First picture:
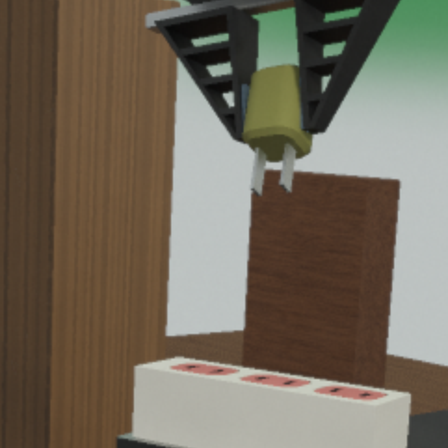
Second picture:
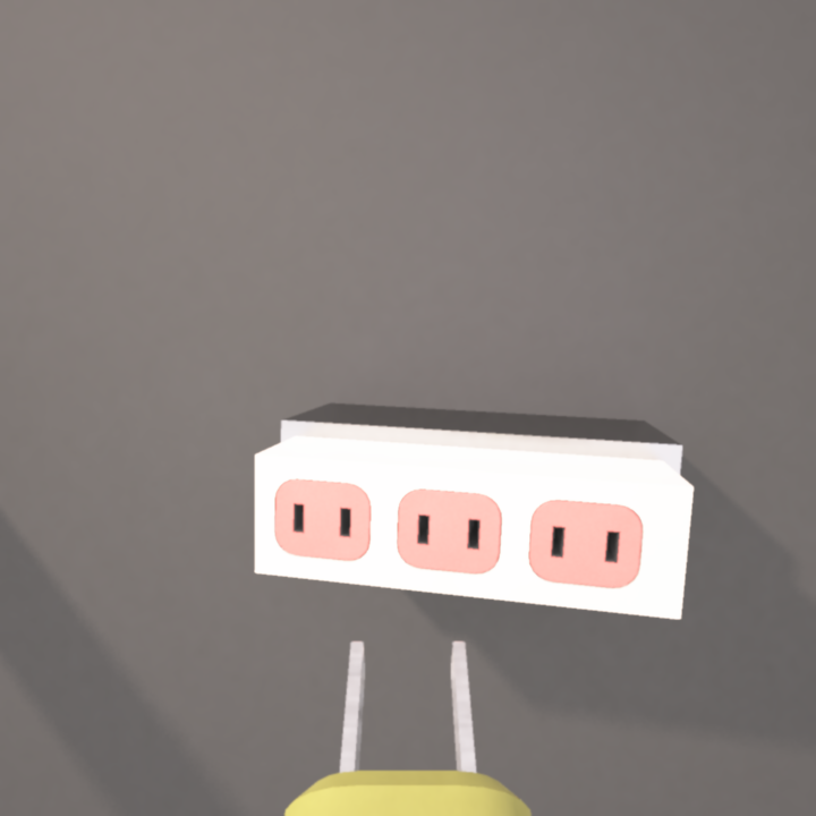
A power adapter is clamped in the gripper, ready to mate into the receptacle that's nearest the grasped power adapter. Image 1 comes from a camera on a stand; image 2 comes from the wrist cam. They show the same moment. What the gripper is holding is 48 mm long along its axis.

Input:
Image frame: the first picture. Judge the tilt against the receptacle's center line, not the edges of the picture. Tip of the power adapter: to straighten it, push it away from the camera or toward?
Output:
Away
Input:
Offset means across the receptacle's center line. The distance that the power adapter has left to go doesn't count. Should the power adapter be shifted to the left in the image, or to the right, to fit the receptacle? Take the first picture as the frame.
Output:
It should be shifted to the right.
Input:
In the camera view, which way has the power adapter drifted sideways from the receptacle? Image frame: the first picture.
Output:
To the left
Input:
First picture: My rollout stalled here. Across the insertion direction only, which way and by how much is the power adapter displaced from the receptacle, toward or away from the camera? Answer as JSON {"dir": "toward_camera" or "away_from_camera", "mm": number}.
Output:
{"dir": "toward_camera", "mm": 6.1}
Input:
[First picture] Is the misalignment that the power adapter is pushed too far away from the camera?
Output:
No
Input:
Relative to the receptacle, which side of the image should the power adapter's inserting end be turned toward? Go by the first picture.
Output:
Right
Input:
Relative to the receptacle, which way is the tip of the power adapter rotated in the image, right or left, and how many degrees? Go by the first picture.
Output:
Left, 4 degrees
